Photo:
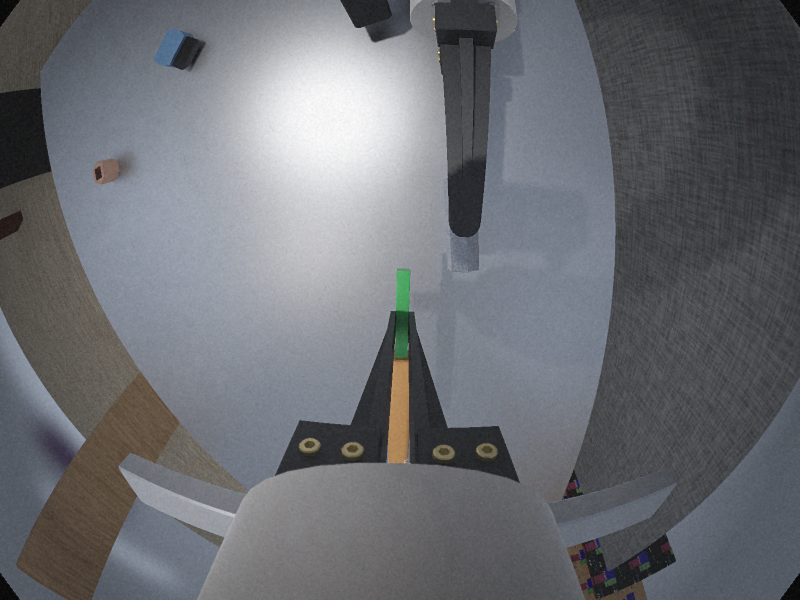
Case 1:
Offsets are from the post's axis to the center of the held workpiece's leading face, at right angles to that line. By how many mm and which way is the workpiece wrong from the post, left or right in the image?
28.4 mm right
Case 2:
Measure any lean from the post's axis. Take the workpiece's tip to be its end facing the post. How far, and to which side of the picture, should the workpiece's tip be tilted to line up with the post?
5° to the left
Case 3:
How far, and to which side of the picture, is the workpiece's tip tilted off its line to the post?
5° to the right
